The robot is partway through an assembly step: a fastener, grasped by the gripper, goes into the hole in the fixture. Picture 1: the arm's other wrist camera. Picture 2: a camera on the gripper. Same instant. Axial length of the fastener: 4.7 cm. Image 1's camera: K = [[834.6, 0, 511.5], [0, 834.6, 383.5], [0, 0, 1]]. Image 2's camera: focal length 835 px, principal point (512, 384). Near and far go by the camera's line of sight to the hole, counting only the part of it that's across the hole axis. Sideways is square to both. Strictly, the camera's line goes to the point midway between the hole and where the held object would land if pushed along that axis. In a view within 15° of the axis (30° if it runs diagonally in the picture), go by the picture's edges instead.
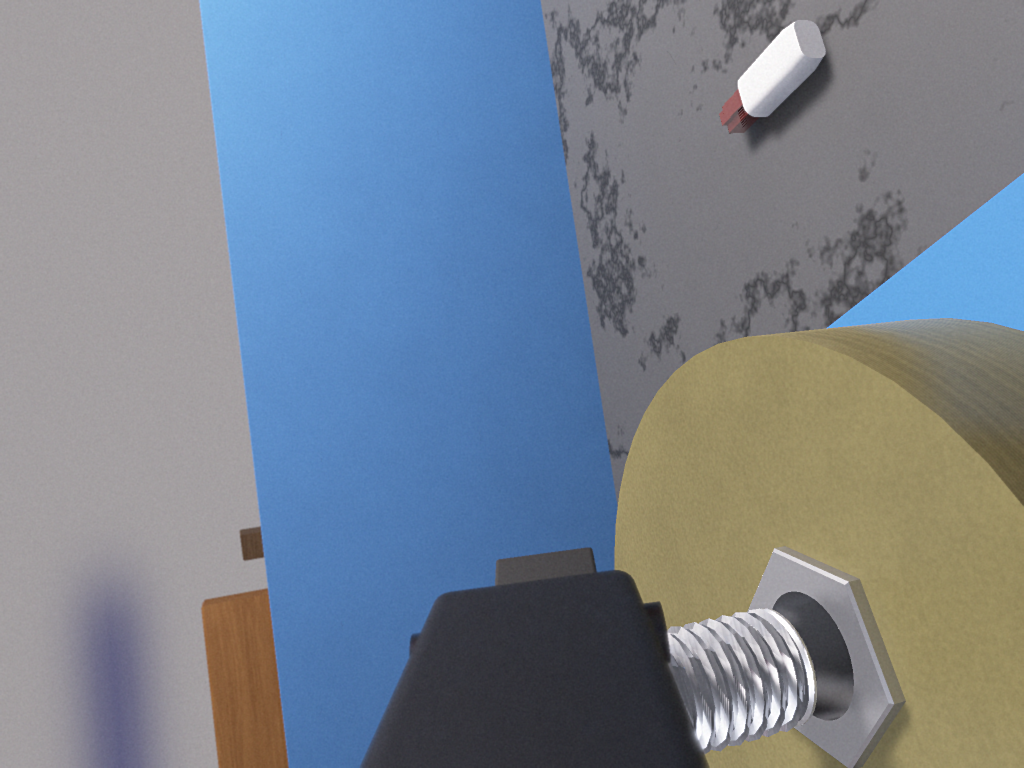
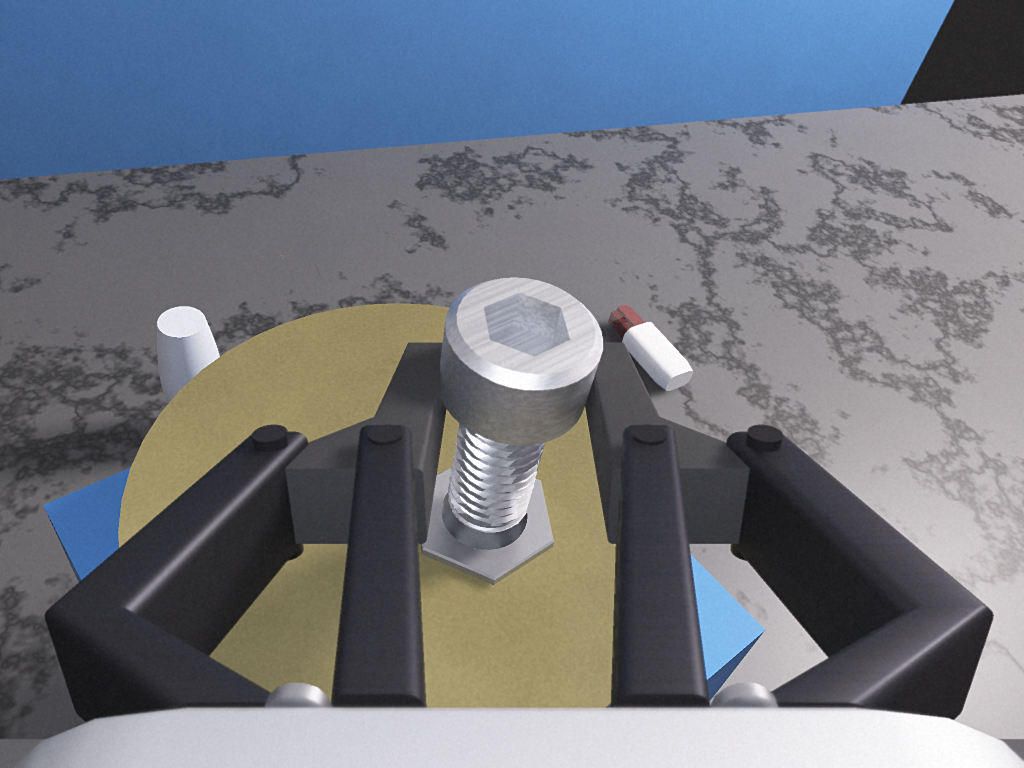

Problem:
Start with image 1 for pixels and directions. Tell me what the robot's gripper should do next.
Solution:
It's lined up and straight, so slide it straight in.
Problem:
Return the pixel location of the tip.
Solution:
(780, 665)
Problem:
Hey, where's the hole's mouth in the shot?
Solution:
(808, 654)
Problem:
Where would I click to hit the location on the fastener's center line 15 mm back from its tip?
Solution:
(684, 690)
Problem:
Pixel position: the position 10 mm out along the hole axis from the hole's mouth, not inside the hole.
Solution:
(747, 670)
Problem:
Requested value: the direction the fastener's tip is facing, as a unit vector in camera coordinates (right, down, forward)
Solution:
[0.94, -0.10, 0.33]
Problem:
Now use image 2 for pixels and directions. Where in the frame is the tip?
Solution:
(487, 500)
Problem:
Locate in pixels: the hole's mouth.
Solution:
(484, 512)
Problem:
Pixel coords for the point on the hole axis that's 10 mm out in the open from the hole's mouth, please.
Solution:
(490, 482)
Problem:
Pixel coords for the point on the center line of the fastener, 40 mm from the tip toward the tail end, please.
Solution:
(519, 355)
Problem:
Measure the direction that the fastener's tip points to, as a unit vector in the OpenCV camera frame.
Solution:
[-0.15, 0.68, 0.72]
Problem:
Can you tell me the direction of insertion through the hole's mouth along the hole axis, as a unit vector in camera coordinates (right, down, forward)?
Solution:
[-0.14, 0.68, 0.72]
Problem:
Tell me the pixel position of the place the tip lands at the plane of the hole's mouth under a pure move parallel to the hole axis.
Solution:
(484, 514)
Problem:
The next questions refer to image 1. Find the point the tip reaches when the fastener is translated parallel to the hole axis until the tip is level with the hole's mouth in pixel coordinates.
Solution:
(811, 657)
